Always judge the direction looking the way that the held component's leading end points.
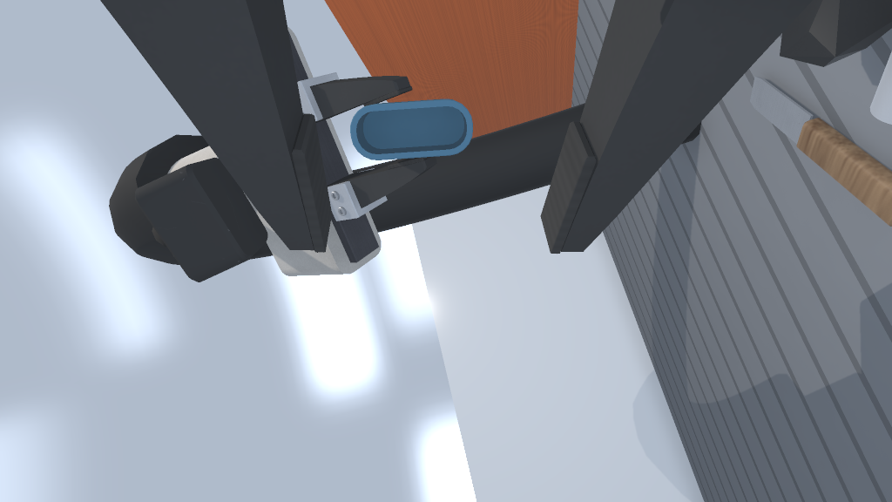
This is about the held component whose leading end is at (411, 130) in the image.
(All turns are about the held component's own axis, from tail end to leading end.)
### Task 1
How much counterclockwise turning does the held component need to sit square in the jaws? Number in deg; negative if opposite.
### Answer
-15
